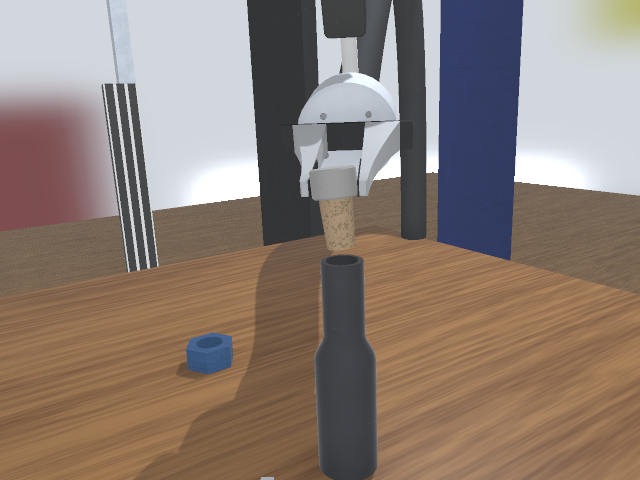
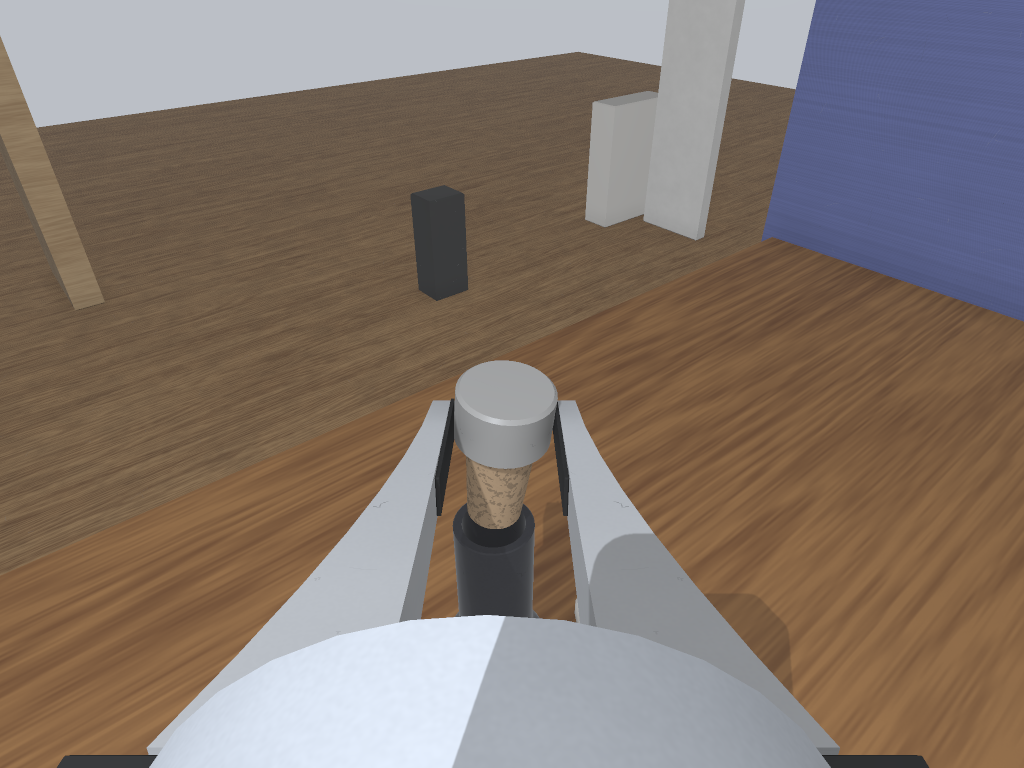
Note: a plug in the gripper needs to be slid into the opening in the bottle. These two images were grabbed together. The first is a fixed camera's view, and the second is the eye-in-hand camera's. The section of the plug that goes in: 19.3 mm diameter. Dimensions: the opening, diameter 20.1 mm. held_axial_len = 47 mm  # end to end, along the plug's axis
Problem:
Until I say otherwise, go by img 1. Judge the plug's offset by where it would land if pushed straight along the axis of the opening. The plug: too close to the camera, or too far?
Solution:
Too far
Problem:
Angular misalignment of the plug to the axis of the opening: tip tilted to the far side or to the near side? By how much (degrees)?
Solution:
4 degrees to the near side
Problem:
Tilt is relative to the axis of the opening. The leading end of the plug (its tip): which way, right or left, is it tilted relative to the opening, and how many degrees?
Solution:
Right, 5°
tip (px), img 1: (341, 247)
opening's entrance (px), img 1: (341, 260)
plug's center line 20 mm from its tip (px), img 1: (337, 213)
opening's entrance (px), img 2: (493, 522)
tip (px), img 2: (494, 507)
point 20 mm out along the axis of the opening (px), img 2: (492, 475)
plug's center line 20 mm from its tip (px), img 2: (499, 461)
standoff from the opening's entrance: 7.6 mm
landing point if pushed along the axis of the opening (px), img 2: (494, 525)
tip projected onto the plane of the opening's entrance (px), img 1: (341, 259)
